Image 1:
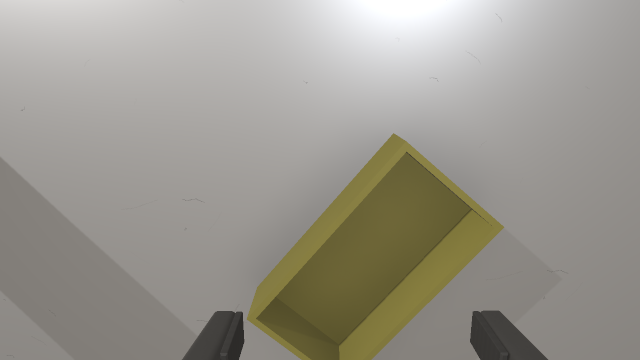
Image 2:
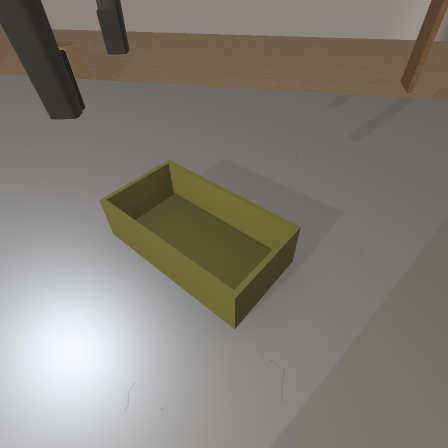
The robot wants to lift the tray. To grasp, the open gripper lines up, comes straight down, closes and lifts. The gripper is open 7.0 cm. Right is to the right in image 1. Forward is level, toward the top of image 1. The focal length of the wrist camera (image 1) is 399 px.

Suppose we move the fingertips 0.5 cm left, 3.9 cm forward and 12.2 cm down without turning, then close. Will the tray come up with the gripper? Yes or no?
No
